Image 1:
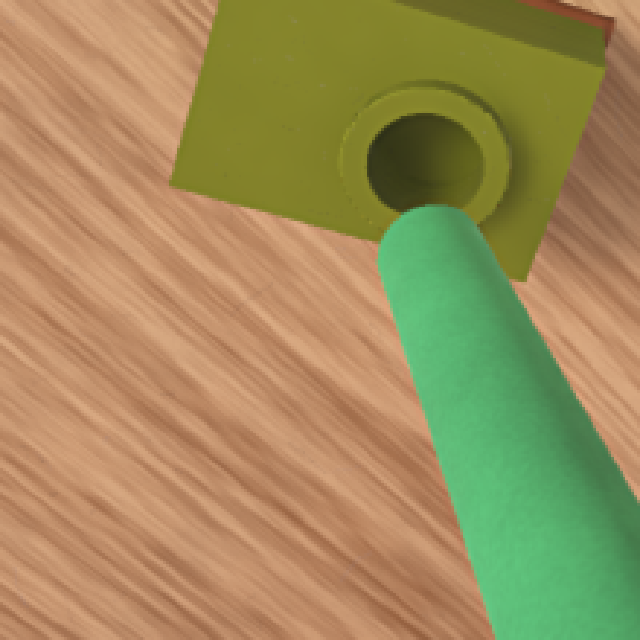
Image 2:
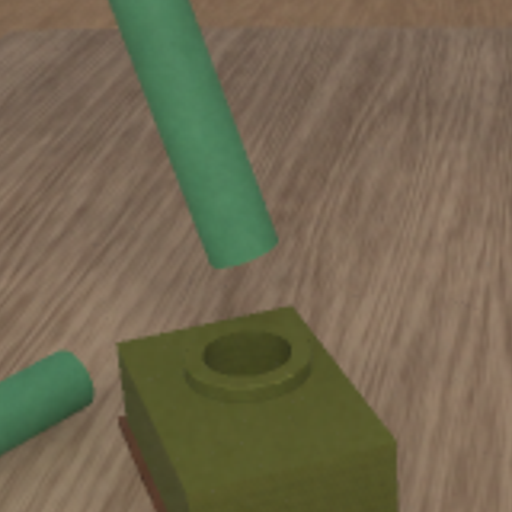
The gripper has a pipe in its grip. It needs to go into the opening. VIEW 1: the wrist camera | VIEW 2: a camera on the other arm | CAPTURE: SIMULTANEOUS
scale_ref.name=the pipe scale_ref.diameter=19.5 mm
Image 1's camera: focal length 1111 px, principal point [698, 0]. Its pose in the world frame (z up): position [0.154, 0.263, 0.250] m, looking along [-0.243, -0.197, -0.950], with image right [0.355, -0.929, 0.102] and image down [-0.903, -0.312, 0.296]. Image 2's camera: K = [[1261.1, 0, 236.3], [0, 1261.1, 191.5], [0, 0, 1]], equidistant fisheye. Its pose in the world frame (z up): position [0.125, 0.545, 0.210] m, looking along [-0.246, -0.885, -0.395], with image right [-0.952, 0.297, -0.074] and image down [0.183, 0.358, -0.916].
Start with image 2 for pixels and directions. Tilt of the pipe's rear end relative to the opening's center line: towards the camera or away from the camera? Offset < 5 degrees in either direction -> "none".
away

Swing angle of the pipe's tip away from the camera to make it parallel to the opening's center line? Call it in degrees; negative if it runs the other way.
9.4

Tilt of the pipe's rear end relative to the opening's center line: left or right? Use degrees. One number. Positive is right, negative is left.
-15.6

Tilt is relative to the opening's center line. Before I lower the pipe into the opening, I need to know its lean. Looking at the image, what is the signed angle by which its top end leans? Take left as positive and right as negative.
15.6°

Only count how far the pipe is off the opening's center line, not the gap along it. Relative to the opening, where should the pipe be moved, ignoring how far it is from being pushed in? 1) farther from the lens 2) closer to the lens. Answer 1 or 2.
2
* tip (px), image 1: [431, 254]
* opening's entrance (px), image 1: [425, 167]
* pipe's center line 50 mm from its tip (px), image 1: [487, 379]
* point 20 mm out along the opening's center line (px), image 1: [411, 213]
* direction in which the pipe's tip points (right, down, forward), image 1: [-0.38, -0.16, 0.91]
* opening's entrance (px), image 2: [247, 353]
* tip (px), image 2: [244, 252]
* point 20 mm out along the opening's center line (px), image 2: [241, 288]
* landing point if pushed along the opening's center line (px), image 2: [251, 341]
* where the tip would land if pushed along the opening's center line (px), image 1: [447, 187]

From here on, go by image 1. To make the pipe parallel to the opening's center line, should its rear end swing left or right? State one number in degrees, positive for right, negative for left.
-13.7

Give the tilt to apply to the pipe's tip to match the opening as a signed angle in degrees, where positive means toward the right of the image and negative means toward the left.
+13.7°
